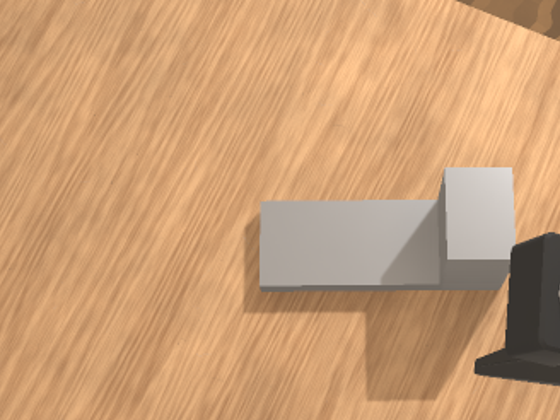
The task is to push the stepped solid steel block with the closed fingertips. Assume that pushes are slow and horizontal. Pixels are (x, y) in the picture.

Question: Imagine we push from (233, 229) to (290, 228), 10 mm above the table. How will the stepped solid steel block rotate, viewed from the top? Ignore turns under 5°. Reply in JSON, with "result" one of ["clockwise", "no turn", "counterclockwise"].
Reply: {"result": "no turn"}
